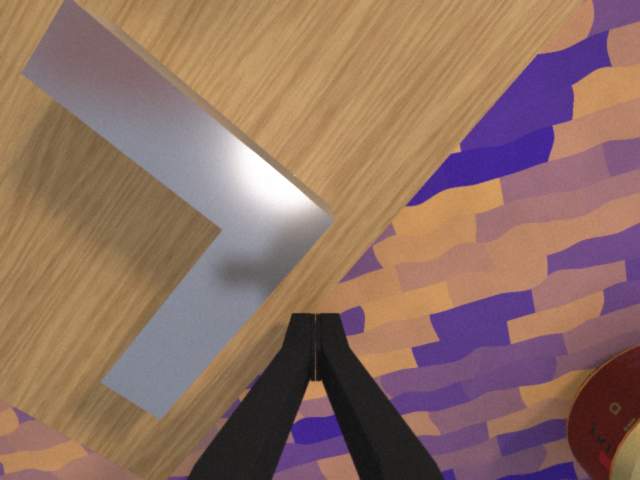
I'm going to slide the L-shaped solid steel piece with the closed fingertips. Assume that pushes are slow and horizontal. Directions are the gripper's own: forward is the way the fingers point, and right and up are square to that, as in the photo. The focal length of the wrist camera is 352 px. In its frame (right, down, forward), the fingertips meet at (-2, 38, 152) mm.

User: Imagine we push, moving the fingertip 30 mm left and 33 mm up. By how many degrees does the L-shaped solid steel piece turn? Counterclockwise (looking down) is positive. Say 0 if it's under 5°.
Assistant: 0

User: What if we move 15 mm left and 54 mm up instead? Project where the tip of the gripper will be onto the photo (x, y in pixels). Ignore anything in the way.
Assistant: (276, 203)

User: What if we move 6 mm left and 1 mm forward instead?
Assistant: (300, 326)
